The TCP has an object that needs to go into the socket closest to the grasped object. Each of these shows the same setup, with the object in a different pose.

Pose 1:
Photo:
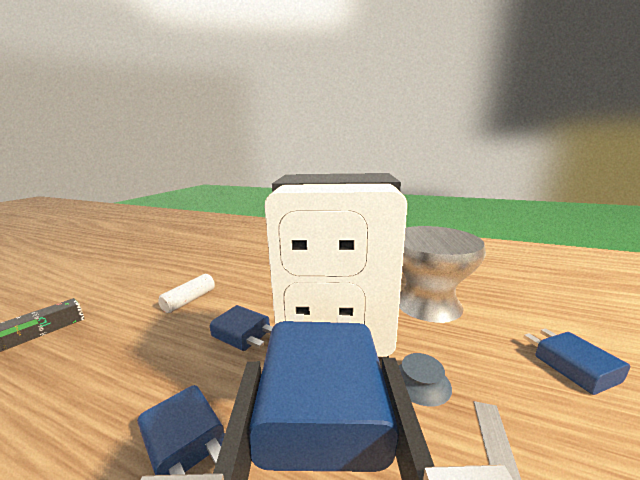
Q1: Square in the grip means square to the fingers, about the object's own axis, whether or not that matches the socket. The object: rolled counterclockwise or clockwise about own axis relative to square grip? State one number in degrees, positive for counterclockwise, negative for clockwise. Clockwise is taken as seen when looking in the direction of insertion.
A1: -4
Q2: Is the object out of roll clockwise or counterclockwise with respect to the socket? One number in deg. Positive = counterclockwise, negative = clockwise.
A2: -4
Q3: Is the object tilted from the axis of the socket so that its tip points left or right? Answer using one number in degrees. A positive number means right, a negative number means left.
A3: -5
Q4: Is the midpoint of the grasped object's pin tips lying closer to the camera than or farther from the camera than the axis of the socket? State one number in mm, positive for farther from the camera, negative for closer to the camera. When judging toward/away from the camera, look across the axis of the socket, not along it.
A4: -2

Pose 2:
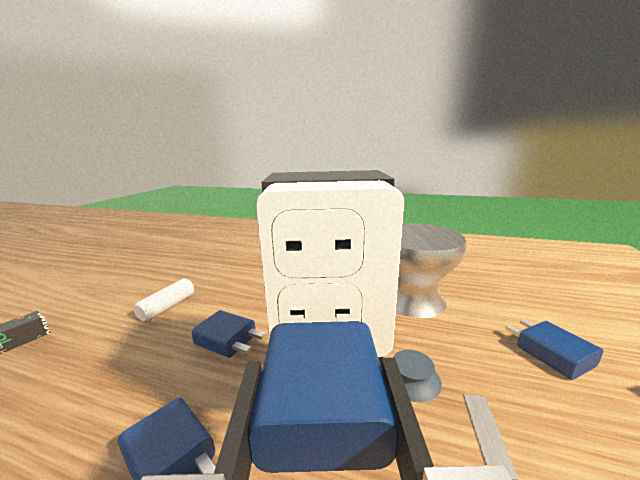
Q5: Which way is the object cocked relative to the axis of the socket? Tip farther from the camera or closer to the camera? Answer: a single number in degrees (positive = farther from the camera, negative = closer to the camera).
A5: 0
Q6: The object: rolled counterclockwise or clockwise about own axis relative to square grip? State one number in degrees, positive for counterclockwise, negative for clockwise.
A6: 0
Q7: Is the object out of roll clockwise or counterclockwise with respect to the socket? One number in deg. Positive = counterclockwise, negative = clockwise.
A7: 0
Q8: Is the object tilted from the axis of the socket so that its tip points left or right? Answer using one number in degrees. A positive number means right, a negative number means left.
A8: 0
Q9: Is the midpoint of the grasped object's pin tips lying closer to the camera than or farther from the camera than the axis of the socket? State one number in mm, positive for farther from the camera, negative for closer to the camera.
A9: 0
